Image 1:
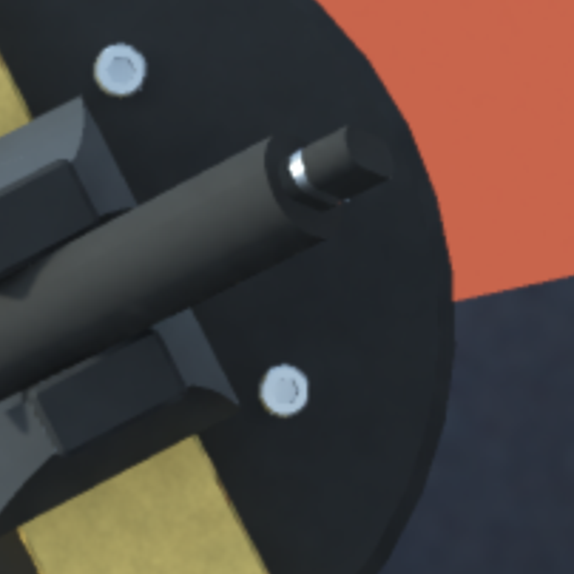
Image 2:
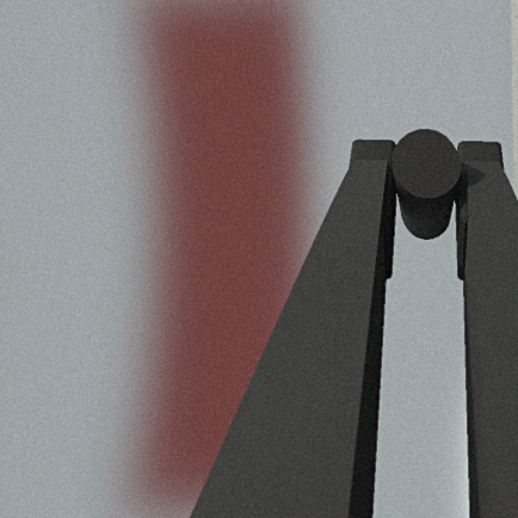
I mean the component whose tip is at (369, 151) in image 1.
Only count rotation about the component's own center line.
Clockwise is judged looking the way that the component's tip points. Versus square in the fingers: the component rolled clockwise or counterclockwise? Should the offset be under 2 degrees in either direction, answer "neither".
counterclockwise
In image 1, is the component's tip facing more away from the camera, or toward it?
toward
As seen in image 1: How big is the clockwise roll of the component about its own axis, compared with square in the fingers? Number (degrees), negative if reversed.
32
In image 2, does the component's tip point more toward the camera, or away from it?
away
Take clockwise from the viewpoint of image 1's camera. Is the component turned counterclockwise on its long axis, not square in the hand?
no
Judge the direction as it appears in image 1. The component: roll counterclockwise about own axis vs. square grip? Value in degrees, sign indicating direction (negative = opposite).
-32
